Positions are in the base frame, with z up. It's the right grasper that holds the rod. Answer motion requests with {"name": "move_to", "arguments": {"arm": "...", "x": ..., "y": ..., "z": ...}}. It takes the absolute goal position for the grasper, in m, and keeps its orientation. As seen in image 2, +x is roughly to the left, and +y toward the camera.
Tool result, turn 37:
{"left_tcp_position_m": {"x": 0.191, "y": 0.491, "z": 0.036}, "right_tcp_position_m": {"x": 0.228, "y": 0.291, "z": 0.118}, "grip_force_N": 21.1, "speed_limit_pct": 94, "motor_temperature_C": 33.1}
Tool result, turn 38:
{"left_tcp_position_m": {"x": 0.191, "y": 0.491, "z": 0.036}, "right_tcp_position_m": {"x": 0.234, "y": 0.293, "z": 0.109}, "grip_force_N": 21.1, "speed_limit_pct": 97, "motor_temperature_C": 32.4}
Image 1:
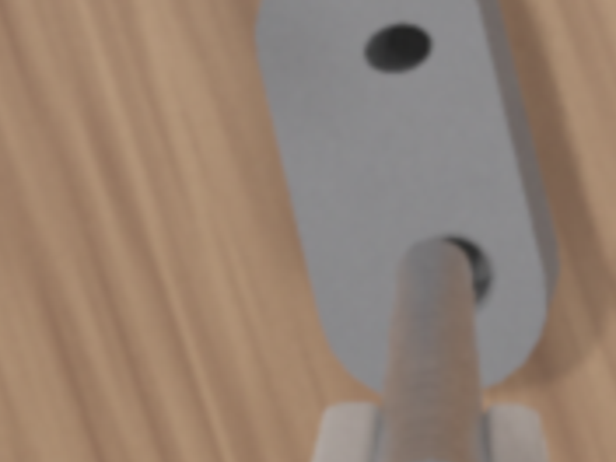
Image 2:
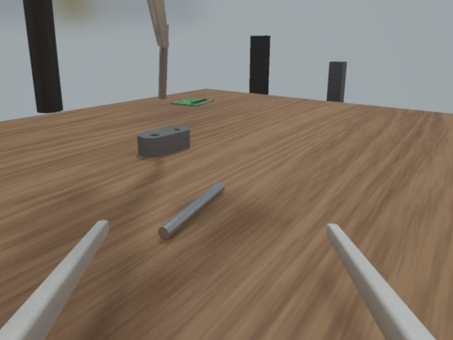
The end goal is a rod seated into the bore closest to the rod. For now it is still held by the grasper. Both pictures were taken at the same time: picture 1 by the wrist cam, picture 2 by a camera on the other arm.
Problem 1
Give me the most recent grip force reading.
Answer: 21.1 N

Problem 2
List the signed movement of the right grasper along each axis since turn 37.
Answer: {"x": 0.006, "y": 0.002, "z": -0.009}
